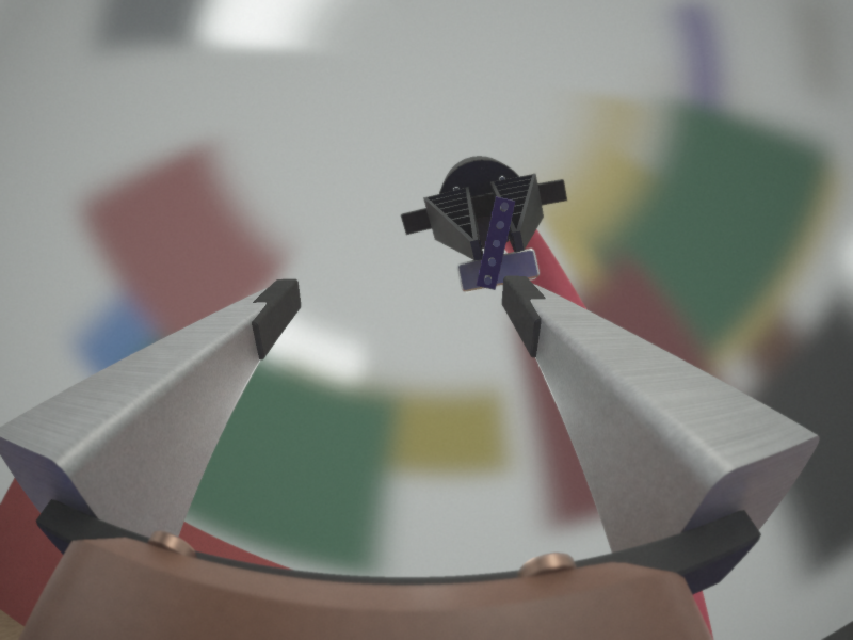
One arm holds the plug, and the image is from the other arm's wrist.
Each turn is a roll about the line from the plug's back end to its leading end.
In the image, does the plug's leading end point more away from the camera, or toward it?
Toward
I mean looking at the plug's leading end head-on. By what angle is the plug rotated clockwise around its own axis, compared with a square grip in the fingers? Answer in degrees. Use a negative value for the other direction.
25
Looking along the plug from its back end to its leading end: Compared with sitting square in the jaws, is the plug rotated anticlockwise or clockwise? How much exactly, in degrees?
25° anticlockwise
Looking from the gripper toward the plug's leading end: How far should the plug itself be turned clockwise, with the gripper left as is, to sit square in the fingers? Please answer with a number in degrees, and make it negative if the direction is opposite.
25
